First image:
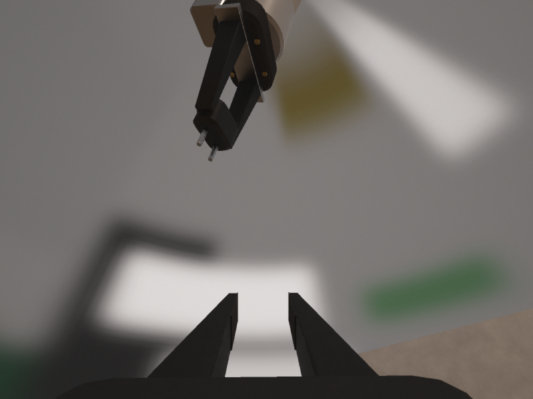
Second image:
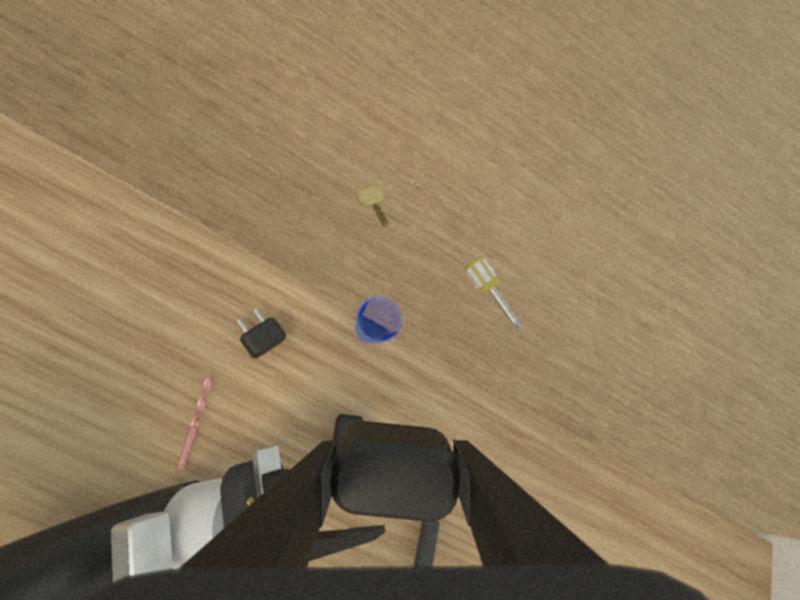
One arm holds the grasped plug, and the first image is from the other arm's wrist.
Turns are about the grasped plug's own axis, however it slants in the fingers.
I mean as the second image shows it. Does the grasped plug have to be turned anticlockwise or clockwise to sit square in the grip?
Anticlockwise
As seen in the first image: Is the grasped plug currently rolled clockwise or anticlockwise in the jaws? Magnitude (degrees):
Anticlockwise, 6°
